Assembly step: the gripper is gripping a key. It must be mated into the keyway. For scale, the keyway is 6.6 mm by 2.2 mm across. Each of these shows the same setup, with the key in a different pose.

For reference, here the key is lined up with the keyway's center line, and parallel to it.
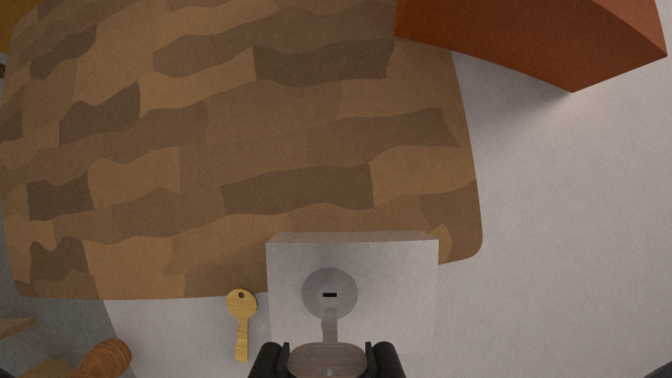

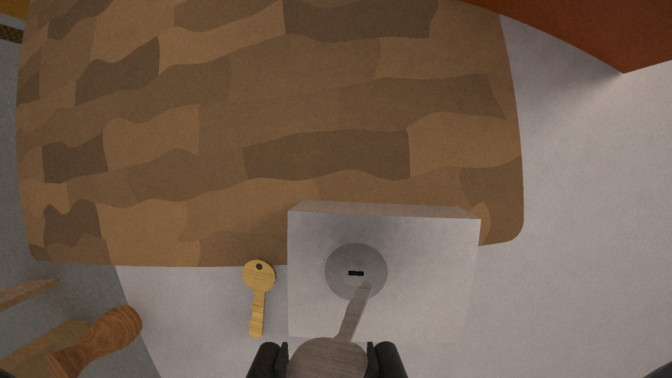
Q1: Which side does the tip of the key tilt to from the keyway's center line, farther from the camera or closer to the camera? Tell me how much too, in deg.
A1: closer, 15 degrees
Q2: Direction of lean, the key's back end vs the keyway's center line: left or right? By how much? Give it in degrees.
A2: left, 15 degrees
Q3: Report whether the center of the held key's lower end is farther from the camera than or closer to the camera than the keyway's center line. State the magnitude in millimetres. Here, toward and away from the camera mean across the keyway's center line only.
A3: 0 mm
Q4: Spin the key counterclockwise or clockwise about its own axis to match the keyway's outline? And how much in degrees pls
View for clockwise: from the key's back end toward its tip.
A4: clockwise, 3 degrees
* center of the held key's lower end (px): (366, 282)
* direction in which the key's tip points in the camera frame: [0.33, -0.34, 0.88]

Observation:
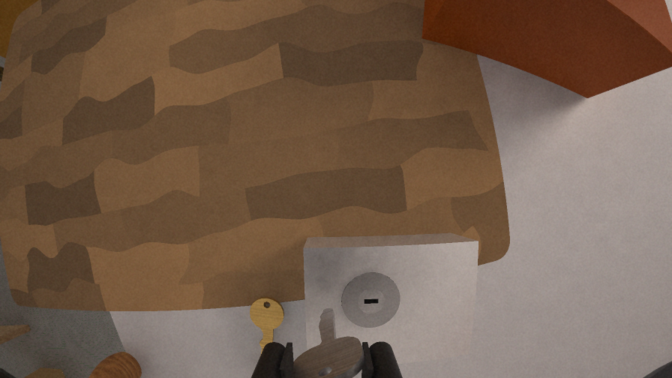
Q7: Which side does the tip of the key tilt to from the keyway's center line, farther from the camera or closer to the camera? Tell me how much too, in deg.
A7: 0 degrees
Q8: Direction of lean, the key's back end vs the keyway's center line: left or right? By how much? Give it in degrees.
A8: 0 degrees
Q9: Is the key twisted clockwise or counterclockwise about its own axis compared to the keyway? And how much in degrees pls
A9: counterclockwise, 23 degrees
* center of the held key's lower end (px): (326, 310)
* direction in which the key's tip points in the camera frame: [-0.03, 0.02, 1.00]

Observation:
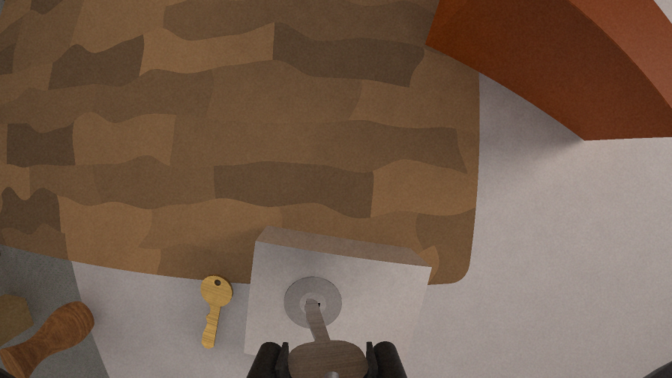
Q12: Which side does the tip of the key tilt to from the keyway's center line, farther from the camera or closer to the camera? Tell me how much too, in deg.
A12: closer, 1 degree
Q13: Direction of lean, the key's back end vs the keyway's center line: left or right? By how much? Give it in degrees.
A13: right, 8 degrees
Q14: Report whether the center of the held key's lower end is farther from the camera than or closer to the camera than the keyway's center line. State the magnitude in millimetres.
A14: closer, 8 mm
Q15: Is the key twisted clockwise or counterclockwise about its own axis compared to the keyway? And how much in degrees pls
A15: counterclockwise, 11 degrees
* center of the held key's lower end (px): (308, 300)
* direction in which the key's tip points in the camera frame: [-0.20, -0.11, 0.97]

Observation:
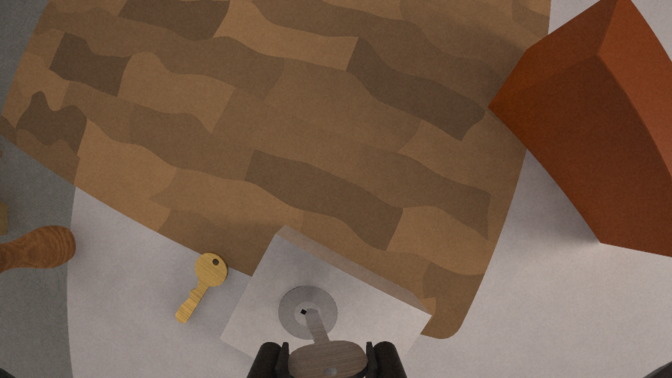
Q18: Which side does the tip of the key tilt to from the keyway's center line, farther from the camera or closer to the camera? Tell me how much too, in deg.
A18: farther, 2 degrees
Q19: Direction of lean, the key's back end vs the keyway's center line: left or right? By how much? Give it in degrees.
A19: right, 9 degrees
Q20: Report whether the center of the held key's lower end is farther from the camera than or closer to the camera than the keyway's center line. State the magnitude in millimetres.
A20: closer, 5 mm
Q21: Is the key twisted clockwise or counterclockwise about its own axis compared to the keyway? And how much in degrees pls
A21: counterclockwise, 35 degrees
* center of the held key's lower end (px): (309, 310)
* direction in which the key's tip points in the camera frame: [-0.20, 0.01, 0.98]
